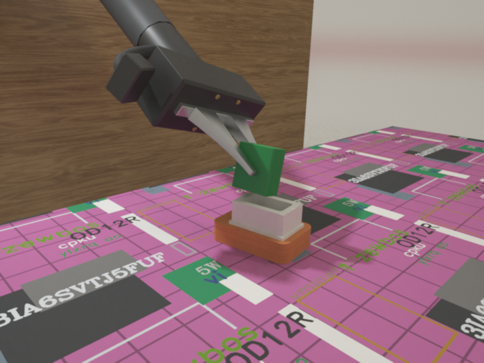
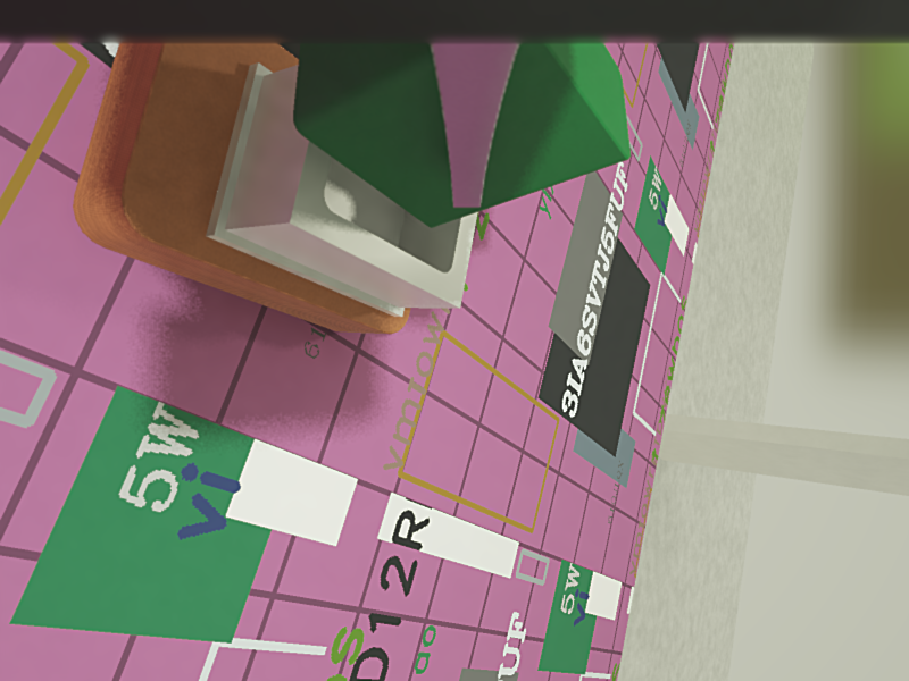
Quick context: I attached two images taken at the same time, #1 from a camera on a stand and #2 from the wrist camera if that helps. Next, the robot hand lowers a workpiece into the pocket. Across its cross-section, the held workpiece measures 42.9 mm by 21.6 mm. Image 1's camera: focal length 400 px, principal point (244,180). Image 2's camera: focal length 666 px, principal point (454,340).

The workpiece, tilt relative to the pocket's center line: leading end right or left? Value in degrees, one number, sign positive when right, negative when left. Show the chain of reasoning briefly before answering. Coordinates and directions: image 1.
Leading end at (254,191)
30 mm back along its center line: (259,161)
If it were straight, that would be at (255,161)
The difference has a component of 4.6 px right
At about 1.03 px/mm, that's 4.6 / 1.03 = 4.5 mm
Its rear end leans asin(4.5 / 30) = 9° that way, so its leading end points left
=> -9

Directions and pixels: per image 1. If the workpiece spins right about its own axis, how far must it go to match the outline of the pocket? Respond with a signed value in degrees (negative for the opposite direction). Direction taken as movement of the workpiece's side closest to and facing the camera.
3

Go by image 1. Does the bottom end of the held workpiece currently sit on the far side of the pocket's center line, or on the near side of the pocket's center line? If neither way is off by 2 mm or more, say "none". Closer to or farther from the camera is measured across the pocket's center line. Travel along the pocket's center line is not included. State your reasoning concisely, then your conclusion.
Image 1: leading end at (254,191), pocket at (267,202)
Image 2: leading end at (373,141), pocket at (403,197)
Let g be the gap along the axis, d the offset away from image 1's camera, and s the offset to the right in image 1
s ≈ -13.1 mm
In image 1 it looks 10.4 mm out along the axis: 0.93 g + 0.37 d + 0.01 s = 10.4
In image 2 it looks -11.7 mm across the axis (down is positive): -1.0 d - 0.07 s = -11.7
Solving: g = 6.3 mm, d = 12.6 mm
=> far side

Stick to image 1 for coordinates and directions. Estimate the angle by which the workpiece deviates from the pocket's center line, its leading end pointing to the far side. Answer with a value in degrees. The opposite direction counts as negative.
-11
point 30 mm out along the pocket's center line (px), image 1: (268,172)
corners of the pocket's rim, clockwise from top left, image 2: (344,99), (466,191), (450,277), (320,205)
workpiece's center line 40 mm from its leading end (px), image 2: (552,60)
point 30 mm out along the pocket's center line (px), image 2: (514,183)
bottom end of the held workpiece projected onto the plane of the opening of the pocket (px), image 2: (351,146)
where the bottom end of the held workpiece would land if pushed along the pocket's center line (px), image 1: (253,197)
